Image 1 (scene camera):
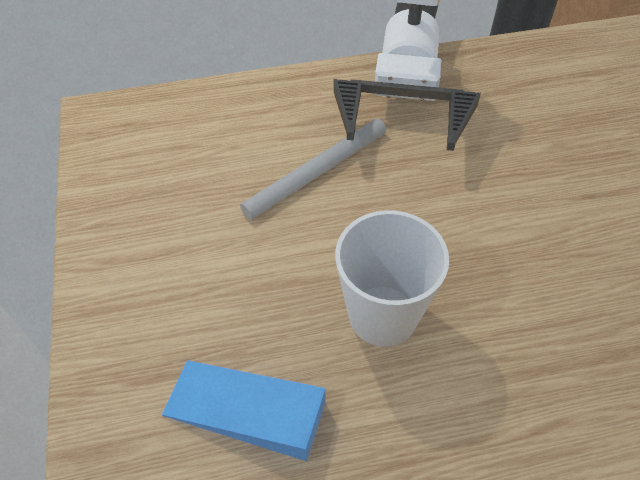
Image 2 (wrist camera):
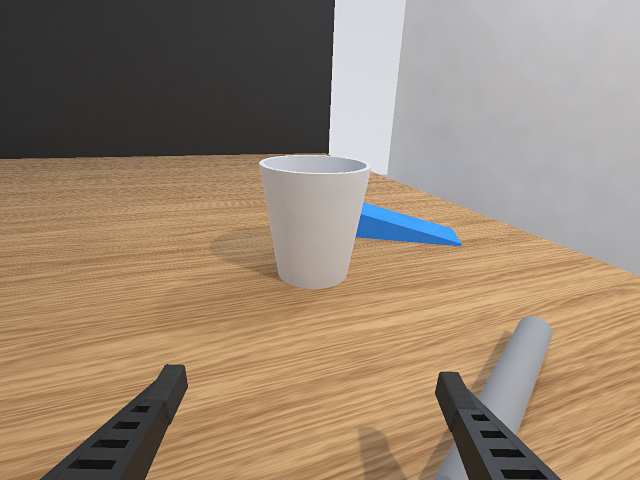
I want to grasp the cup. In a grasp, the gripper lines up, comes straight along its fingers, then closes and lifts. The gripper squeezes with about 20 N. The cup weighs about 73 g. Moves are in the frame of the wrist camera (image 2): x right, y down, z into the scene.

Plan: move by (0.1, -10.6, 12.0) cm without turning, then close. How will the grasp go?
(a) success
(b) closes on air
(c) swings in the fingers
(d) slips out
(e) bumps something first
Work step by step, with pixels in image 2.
Open fingertips: (254, 159) and (378, 163)
Their height above the table: 9.6 cm
Way in: clear.
The fingers overlap it by 2.8 cm from their tips.
Width at the pads: 7.8 cm
Once gripped, the pads press on it about 15° from head-on.
Weight: about 73 g
Center of mass: (313, 224)
The pads can hold that.
Answer: a

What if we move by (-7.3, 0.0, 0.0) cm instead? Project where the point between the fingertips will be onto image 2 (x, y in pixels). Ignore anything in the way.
(107, 379)

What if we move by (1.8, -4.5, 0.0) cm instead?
(363, 253)

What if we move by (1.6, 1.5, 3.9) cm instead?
(348, 375)

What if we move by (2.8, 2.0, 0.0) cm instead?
(389, 435)

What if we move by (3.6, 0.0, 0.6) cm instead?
(409, 372)

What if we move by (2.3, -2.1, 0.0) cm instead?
(375, 319)
